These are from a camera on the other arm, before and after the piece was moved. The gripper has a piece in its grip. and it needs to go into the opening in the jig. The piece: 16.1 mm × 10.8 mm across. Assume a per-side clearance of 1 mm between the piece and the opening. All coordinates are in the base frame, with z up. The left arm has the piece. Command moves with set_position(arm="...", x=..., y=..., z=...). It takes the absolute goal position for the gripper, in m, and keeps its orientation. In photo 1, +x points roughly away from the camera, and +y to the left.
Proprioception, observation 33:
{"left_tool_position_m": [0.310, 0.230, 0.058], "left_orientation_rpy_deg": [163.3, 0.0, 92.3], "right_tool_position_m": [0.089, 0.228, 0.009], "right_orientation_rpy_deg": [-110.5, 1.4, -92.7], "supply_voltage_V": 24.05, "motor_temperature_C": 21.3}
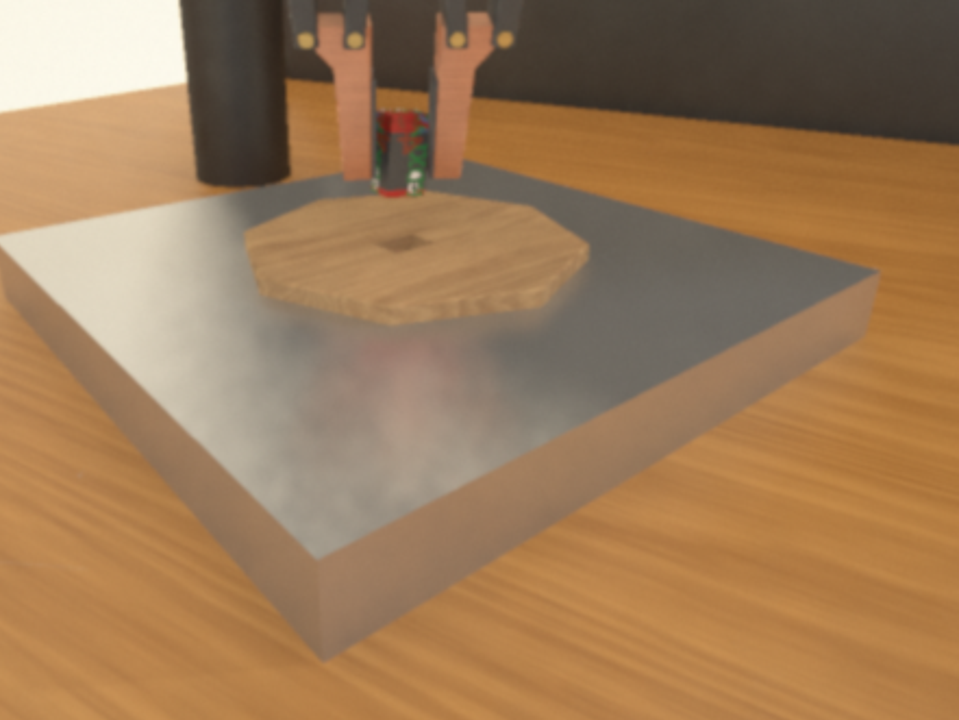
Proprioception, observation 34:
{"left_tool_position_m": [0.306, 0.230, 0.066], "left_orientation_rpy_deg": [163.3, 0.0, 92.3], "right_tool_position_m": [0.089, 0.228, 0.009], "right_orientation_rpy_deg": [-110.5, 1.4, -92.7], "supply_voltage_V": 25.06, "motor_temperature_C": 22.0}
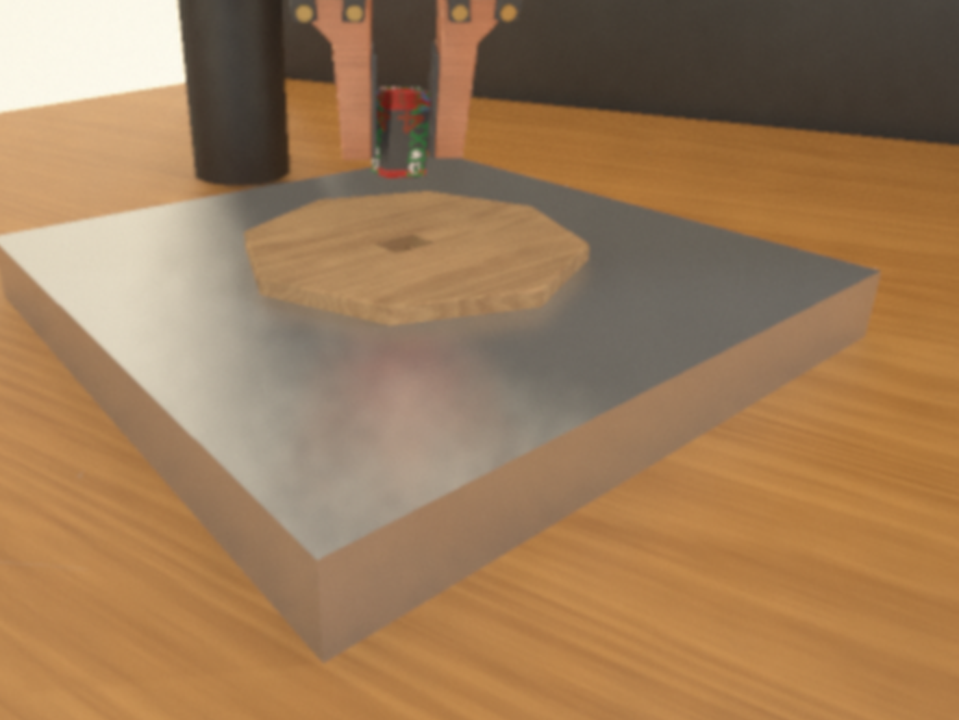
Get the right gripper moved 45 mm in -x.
set_position(arm="right", x=0.044, y=0.228, z=0.009)
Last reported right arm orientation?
[-110.5, 1.4, -92.7]
